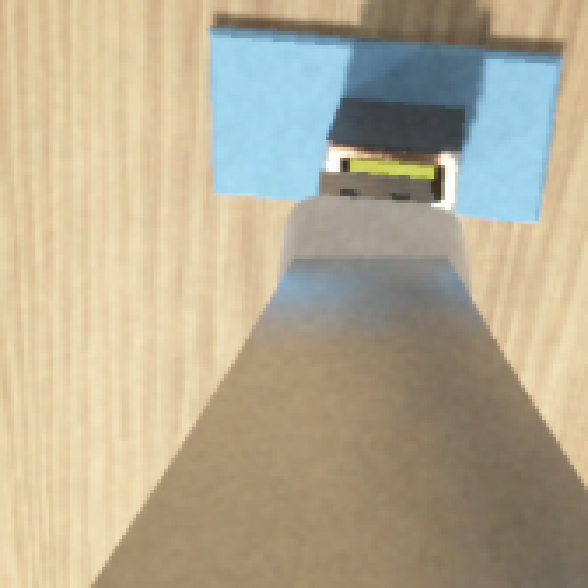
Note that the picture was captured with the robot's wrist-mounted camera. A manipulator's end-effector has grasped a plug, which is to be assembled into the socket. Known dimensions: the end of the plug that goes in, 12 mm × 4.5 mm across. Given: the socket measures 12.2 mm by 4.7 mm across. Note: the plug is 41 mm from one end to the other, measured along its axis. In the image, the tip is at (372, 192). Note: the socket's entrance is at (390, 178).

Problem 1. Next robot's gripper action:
Tilt the plug's rear end 6° left, pivoting on its tip. Turn it 2° counterclockwise, as seen from its rear end. Shift the plug 1.6 mm right. Then guide it straight in.
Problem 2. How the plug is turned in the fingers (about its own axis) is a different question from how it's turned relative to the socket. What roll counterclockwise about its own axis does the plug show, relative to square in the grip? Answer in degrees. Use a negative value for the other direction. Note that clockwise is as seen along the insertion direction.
-5
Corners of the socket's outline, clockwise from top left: (337, 154), (446, 164), (443, 203), (336, 193)
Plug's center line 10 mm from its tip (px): (373, 234)
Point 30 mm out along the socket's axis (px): (361, 308)
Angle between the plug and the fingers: 2°
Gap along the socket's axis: 5.7 mm
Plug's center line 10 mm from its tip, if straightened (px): (362, 232)
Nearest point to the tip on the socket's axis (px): (386, 199)
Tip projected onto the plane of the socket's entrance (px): (378, 171)
